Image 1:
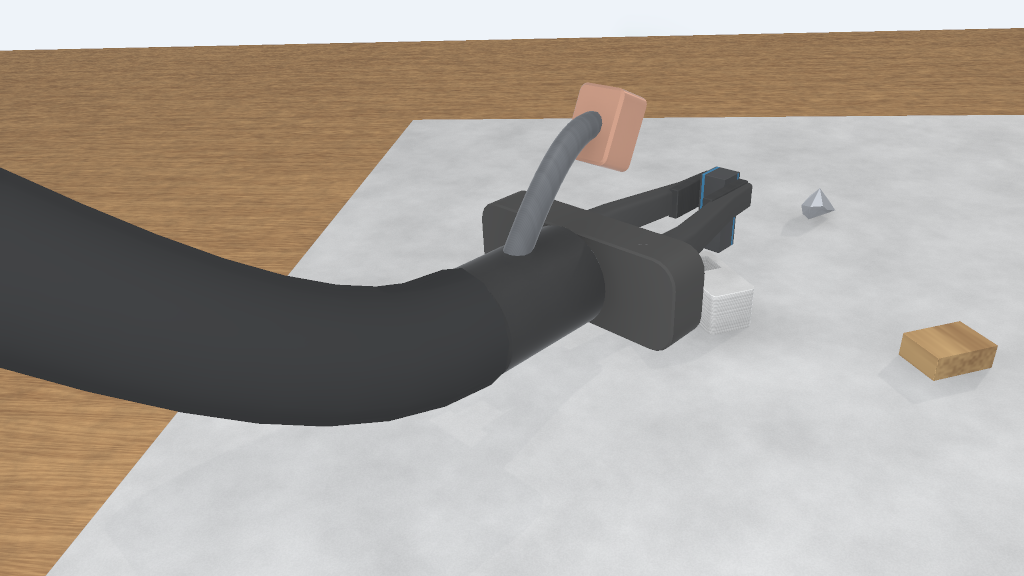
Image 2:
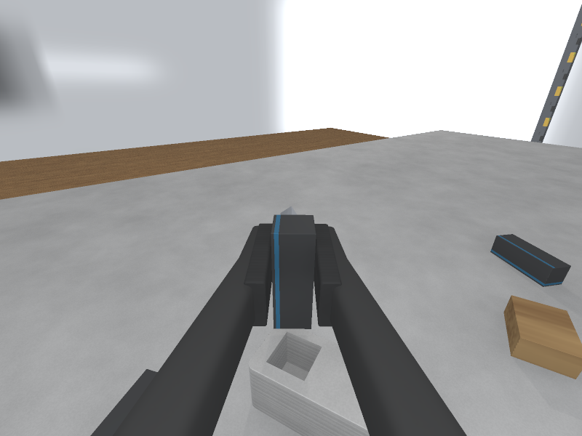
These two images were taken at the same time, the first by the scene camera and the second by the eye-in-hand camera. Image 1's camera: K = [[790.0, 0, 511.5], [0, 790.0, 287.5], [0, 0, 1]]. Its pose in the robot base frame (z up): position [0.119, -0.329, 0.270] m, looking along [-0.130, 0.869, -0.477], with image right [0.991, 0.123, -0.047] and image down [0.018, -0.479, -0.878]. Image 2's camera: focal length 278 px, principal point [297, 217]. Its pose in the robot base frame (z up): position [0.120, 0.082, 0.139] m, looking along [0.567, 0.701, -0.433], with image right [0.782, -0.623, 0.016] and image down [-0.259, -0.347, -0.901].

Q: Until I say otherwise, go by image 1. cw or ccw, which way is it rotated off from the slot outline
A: ccw
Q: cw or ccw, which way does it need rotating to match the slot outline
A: cw
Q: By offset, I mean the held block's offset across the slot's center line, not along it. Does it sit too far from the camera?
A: Yes.
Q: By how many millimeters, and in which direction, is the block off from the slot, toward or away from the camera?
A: 14.6 mm away from the camera
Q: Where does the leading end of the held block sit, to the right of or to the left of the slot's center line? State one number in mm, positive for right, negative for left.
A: +7.4
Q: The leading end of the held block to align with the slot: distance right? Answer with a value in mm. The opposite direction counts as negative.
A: -7.4
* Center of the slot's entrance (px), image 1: [701, 264]
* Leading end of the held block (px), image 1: [714, 245]
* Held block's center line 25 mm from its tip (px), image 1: [717, 210]
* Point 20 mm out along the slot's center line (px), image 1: [703, 236]
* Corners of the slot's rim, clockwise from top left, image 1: [681, 260], [707, 255], [721, 267], [695, 272]
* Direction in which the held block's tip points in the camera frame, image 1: [0.05, 0.88, 0.48]
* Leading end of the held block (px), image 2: [292, 315]
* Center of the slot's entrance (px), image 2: [294, 354]
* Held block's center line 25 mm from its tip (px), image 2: [293, 274]
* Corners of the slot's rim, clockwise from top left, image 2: [286, 331], [321, 346], [304, 381], [266, 361]
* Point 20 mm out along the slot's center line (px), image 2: [295, 321]
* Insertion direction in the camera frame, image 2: [-0.02, 0.90, 0.43]
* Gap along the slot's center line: 7.5 mm
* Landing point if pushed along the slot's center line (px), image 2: [292, 326]
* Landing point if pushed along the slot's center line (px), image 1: [713, 255]
